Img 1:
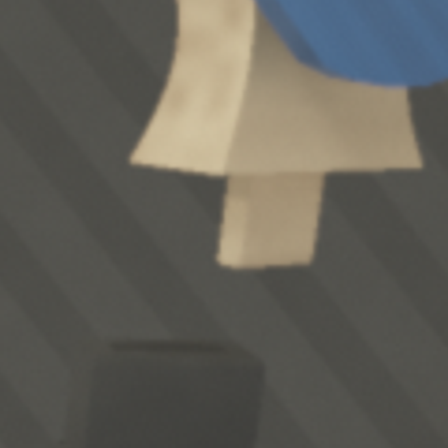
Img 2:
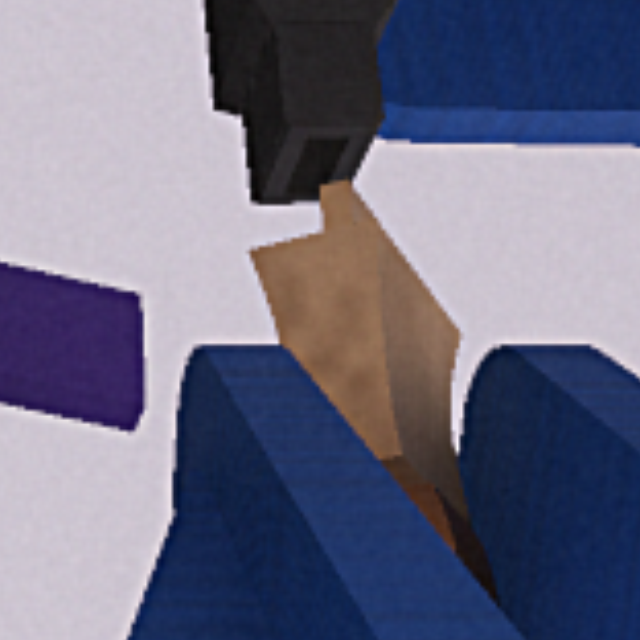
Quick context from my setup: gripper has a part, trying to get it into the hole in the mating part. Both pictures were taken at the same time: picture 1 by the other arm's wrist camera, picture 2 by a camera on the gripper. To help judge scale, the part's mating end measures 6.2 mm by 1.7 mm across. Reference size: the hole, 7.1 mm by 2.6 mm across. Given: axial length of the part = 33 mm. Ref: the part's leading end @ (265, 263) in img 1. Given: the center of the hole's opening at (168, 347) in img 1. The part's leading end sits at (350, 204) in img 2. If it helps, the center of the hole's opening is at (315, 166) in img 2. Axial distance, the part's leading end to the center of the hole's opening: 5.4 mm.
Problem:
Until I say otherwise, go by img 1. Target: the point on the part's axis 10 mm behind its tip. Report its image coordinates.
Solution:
(288, 91)
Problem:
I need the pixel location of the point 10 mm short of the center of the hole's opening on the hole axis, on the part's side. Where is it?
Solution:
(186, 182)
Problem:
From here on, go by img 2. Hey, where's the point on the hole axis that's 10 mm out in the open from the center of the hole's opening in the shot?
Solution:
(332, 314)
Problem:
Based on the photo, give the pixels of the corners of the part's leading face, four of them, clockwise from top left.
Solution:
(318, 185), (347, 177), (380, 221), (352, 229)
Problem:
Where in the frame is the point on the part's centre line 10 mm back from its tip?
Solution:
(366, 360)
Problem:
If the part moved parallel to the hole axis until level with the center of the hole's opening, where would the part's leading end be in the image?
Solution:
(340, 123)
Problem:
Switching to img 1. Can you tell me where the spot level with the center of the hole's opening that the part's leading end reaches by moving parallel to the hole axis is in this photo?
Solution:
(253, 350)
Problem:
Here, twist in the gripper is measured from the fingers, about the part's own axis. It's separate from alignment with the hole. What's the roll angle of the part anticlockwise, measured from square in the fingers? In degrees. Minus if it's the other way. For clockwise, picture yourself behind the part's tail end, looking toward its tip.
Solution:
31
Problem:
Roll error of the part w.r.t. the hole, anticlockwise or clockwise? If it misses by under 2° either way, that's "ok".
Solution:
Anticlockwise
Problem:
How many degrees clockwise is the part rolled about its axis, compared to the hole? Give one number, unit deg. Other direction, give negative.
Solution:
-31
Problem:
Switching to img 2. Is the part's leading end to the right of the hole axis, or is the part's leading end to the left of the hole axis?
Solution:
Right
